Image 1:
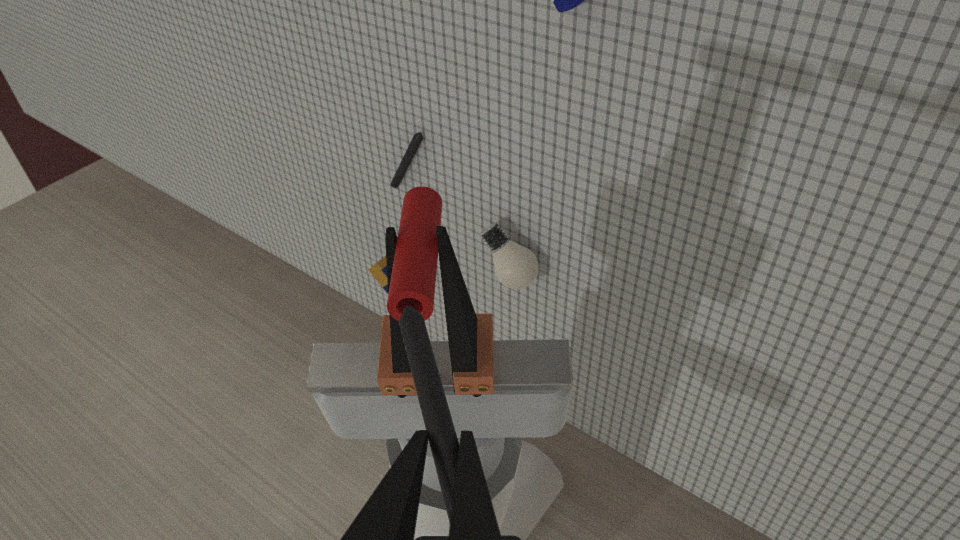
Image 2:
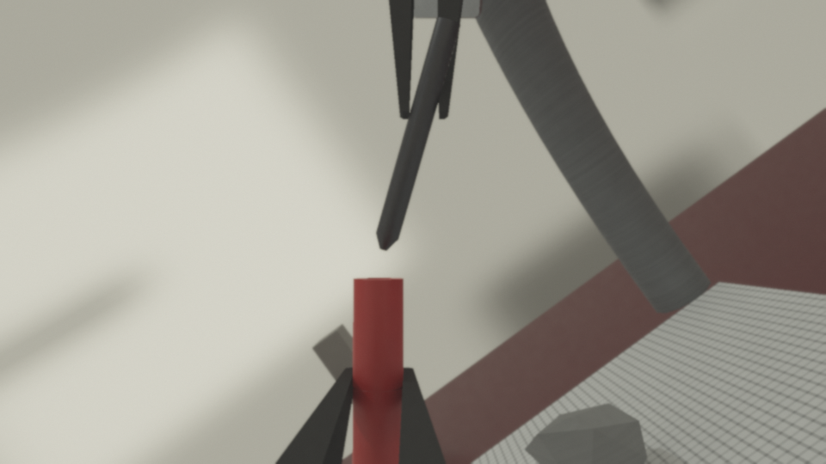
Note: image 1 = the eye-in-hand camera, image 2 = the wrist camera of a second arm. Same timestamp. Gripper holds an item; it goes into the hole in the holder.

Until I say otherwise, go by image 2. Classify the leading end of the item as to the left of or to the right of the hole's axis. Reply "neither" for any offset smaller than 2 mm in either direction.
neither
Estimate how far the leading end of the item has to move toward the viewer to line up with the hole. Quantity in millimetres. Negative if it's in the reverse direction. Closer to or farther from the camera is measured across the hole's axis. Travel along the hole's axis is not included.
8
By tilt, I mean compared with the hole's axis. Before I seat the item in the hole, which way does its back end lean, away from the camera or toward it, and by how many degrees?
Toward the camera, by 10 degrees.
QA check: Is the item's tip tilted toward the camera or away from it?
The tip is tilted 10° away from the camera.
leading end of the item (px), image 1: (408, 308)
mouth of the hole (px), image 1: (410, 307)
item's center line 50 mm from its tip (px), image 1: (449, 461)
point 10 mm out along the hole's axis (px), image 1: (407, 331)
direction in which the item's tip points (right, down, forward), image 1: [-0.27, -0.75, 0.60]
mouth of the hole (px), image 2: (378, 278)
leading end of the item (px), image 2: (383, 249)
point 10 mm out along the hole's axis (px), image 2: (378, 244)
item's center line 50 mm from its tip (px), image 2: (428, 90)
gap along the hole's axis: 9 mm
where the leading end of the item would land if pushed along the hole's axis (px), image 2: (383, 277)
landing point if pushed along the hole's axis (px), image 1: (410, 288)
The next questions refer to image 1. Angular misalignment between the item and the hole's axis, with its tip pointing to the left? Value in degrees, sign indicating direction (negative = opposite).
18
